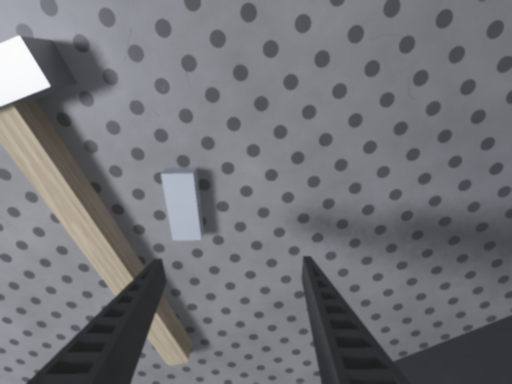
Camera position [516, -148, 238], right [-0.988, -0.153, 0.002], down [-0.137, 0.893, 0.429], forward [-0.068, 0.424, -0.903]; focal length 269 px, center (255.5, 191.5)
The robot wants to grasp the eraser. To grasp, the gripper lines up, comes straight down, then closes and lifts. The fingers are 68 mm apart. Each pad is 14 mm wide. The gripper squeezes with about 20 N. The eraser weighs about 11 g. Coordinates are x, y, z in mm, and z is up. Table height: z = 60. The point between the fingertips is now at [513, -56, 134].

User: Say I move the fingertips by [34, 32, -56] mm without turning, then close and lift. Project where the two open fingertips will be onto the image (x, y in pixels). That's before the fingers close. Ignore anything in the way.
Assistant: [140, 245] and [234, 243]

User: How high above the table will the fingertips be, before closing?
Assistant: 18 mm

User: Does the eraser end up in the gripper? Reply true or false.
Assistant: false

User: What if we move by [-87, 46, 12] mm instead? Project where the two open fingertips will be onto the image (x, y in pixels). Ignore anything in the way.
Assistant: [317, 368] and [442, 366]

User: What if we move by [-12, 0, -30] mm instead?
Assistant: [200, 237] and [314, 235]
